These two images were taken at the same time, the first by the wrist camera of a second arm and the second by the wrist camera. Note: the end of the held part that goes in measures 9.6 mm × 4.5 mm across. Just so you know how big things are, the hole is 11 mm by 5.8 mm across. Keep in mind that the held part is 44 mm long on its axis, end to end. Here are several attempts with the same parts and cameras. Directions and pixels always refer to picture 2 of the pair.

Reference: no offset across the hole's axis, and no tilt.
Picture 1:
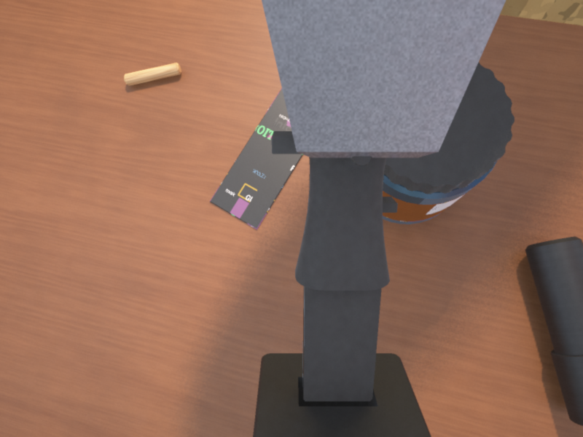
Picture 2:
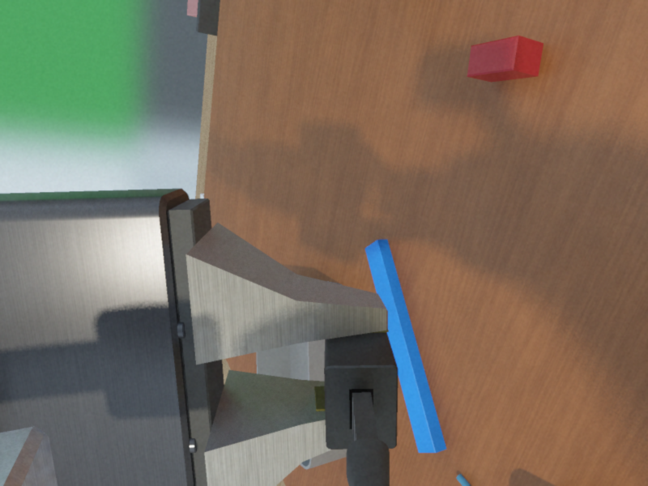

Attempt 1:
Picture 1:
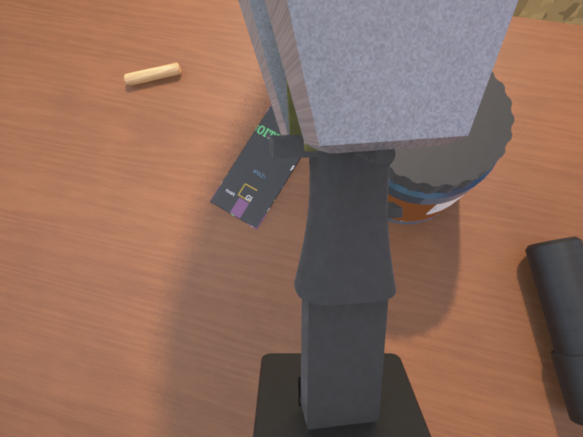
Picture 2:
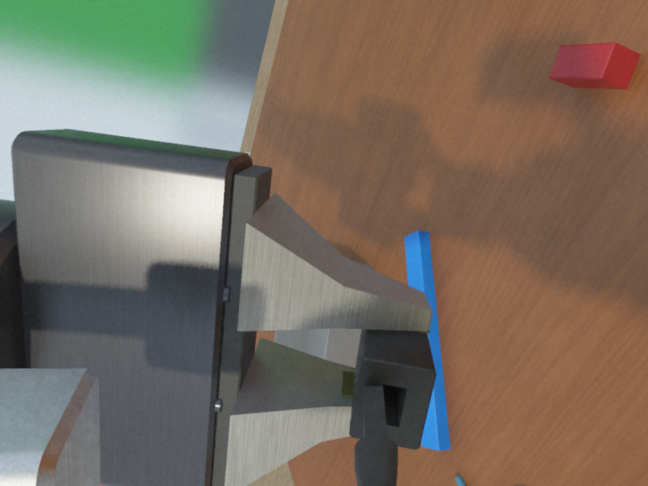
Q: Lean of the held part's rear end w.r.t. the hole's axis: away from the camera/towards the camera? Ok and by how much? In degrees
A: 0°

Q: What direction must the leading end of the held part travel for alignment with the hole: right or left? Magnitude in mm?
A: right, 4.3 mm

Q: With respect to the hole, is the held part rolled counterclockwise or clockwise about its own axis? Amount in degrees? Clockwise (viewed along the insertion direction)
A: counterclockwise, 9°
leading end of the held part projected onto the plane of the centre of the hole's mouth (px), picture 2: (373, 402)

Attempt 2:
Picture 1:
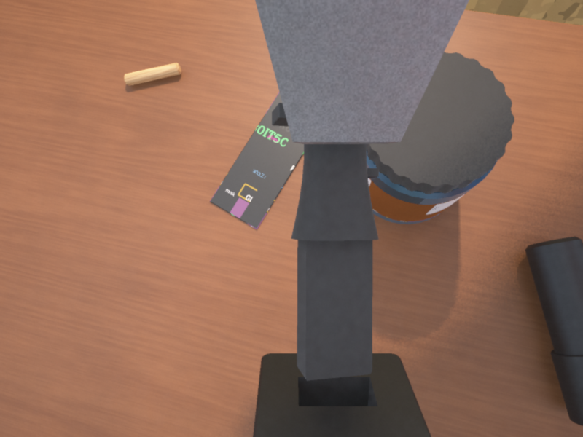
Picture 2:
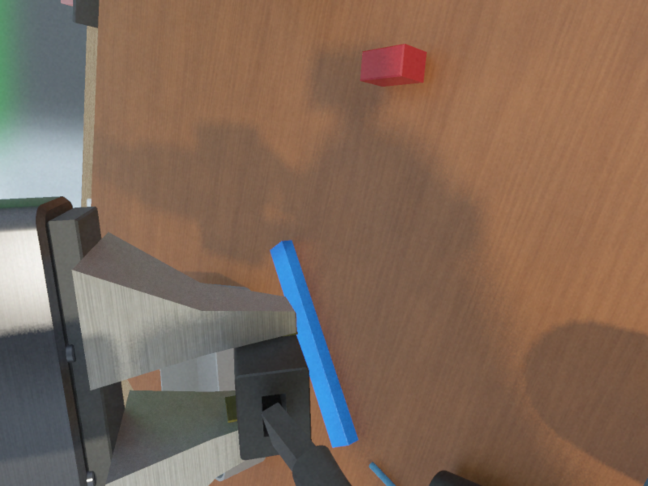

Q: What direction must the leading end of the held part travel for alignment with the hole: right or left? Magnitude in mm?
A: right, 0.3 mm

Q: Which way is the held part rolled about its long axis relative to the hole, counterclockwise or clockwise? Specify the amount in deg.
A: counterclockwise, 14°
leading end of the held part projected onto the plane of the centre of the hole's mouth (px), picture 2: (273, 413)
